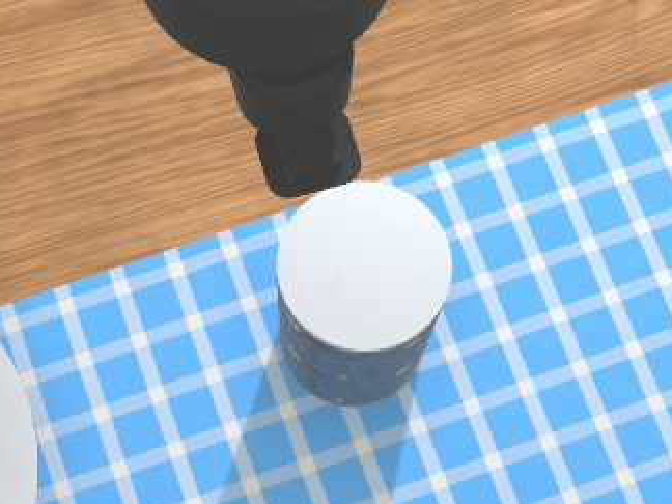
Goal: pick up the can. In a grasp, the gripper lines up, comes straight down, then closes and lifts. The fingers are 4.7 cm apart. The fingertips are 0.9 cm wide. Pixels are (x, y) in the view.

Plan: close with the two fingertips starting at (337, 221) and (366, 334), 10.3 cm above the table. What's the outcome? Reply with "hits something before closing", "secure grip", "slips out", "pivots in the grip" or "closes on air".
hits something before closing
